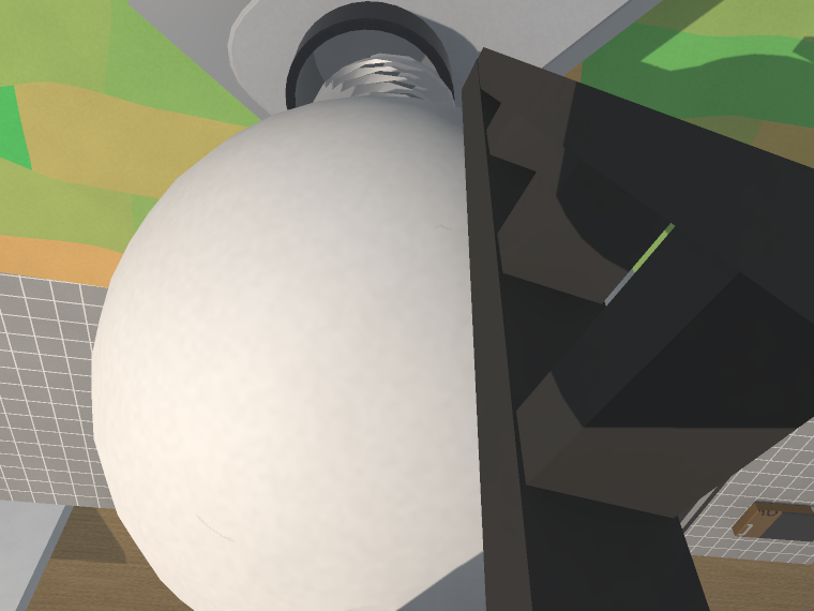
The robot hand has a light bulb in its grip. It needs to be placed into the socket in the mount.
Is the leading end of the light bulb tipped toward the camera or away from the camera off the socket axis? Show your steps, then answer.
Leading end at [385, 125]
50 mm back along its center line: [382, 315]
If it were straight, that would be at [371, 339]
The difference has a component of 23.6 px toward the camera
At about 6.78 px/mm, that's 23.6 / 6.78 = 3.5 mm
Its tail end leans asin(3.5 / 50) = 4° that way, so its leading end points away from the camera
So: away
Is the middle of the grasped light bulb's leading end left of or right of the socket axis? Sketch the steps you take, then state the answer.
Leading end at [385, 125], socket at [370, 103]
Gap along the axis ≈ 7.6 mm
Pushed straight in, it lands at [387, 106]
Its miss has a component of 17.1 px right
Scale that way ≈ 5.52 px/mm
Offset = 17.1 / 5.52 = 3.1 mm
So: right
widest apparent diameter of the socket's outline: 150 px
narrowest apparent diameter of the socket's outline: 137 px
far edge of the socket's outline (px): [364, 167]
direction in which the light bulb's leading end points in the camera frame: [-0.04, -0.53, 0.85]
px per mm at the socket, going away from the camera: 5.1
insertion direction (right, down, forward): [-0.02, -0.59, 0.81]
